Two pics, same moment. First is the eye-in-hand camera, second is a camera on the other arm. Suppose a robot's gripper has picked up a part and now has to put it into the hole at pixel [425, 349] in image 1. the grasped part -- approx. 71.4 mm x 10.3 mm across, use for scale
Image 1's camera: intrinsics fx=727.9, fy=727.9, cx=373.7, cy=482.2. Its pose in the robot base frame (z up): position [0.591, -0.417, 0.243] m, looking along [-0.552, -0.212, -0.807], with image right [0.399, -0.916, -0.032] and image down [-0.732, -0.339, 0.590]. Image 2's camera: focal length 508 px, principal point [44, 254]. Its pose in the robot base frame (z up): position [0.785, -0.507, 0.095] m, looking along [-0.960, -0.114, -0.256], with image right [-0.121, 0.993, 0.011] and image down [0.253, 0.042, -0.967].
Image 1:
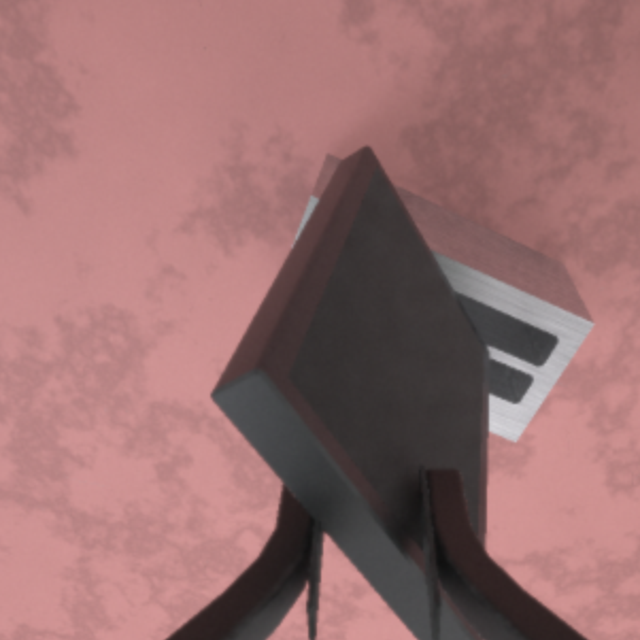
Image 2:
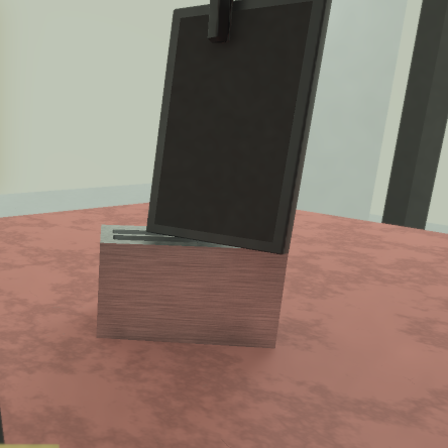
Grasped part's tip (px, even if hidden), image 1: [420, 266]
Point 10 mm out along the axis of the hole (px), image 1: [426, 363]
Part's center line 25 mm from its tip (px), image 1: [412, 305]
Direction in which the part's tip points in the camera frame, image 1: [0.13, -0.64, 0.76]
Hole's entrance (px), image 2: [178, 233]
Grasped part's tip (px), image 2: [211, 242]
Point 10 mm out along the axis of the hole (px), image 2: [180, 216]
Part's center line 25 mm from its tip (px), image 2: [219, 192]
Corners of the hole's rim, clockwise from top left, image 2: [112, 229], [244, 234], [249, 238], [112, 233]
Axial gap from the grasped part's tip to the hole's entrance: 1.4 mm
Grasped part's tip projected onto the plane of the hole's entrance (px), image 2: [211, 244]
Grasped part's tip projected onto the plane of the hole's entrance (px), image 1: [420, 264]

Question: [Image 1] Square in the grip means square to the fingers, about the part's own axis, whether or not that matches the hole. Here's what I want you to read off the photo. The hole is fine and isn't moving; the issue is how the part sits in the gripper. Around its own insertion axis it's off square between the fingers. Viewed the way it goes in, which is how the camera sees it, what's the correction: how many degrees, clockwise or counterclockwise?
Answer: 32 degrees clockwise

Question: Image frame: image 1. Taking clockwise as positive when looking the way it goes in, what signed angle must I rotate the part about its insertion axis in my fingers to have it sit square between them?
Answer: 32°

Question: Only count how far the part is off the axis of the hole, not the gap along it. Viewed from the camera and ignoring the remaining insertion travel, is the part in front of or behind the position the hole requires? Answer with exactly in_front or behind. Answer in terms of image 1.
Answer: in_front

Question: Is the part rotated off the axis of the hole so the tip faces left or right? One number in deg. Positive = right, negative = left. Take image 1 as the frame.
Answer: 6

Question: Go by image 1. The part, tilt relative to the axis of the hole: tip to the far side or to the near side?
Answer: Near side

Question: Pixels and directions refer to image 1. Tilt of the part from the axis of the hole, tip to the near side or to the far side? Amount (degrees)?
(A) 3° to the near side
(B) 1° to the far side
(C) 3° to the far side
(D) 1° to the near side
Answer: A

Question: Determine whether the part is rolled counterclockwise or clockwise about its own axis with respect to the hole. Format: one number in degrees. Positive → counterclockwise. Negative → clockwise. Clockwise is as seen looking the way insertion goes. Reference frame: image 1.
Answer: -34

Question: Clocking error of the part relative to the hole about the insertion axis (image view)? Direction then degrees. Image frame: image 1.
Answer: CW 34 deg

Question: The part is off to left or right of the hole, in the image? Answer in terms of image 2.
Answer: Right

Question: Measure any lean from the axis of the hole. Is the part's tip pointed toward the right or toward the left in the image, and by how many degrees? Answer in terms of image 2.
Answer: Toward the left, 3°
